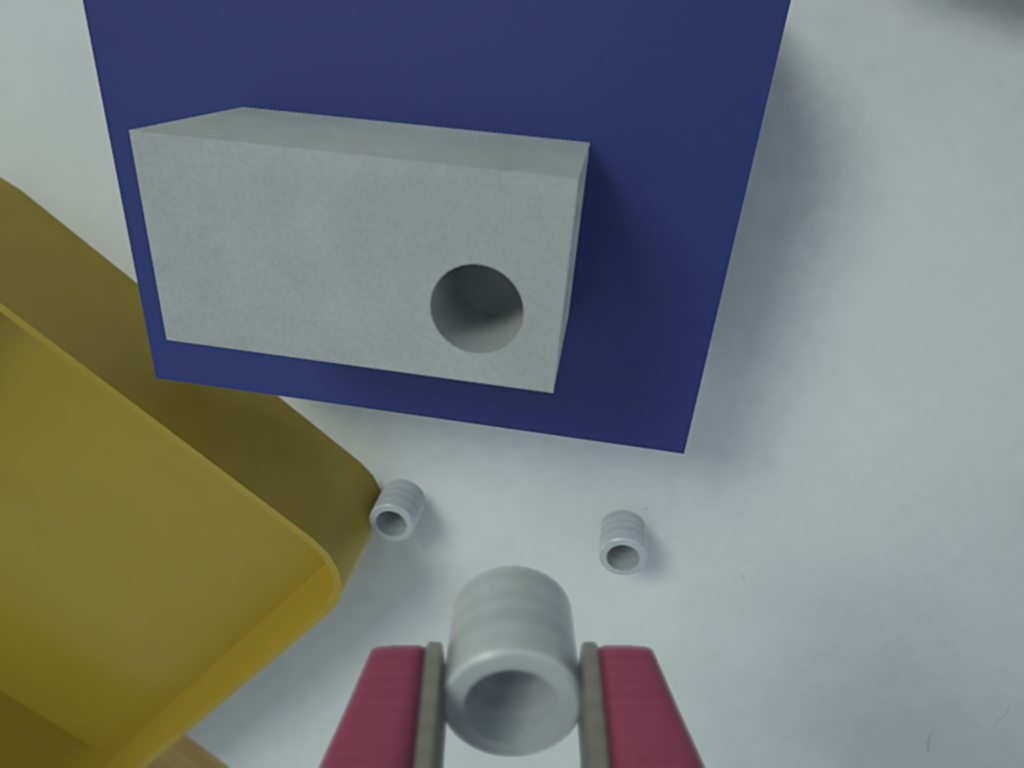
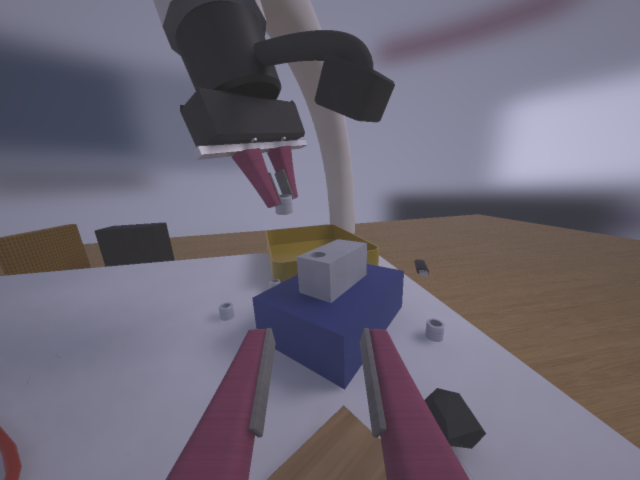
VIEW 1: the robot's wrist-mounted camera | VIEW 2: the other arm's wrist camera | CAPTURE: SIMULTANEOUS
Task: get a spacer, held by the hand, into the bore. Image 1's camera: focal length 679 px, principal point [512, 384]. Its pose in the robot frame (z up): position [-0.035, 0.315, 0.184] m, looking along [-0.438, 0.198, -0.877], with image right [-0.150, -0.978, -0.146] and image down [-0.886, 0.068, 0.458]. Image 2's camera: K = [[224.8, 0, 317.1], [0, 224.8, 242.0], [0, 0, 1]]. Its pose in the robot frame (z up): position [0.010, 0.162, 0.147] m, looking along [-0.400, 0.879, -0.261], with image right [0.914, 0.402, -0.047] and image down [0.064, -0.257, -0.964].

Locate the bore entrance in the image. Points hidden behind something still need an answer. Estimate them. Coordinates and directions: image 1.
[476, 310]
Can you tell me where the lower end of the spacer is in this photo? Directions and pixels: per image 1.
[511, 615]
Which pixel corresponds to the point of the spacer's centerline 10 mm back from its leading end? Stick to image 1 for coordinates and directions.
[511, 675]
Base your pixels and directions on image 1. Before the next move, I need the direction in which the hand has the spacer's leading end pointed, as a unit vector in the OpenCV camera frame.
[0.00, -0.36, 0.93]
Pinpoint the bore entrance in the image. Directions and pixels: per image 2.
[317, 254]
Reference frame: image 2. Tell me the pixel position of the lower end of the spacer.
[284, 212]
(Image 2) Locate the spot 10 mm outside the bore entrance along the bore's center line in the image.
[317, 244]
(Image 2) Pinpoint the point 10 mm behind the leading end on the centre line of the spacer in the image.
[283, 201]
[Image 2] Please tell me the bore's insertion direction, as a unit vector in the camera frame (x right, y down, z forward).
[0.05, 0.96, 0.26]
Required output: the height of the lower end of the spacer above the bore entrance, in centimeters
4.01 cm
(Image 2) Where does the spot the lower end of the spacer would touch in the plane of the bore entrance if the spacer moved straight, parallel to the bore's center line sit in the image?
[288, 254]
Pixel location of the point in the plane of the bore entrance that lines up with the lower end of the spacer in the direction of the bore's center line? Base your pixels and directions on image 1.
[544, 447]
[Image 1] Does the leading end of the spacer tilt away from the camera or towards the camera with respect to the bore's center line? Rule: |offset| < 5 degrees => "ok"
away
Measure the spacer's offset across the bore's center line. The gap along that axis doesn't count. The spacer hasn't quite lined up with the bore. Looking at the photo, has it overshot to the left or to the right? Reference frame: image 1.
It has overshot to the right.
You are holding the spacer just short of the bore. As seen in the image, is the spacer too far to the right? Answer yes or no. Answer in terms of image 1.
Yes
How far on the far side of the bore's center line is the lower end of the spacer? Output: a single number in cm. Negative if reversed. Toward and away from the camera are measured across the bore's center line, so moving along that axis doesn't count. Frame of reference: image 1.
2.16
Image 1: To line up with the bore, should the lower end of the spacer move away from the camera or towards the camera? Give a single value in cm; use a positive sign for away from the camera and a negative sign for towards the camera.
-2.16
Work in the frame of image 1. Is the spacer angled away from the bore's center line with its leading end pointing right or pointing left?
left
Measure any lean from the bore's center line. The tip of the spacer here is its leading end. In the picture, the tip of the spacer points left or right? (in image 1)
left
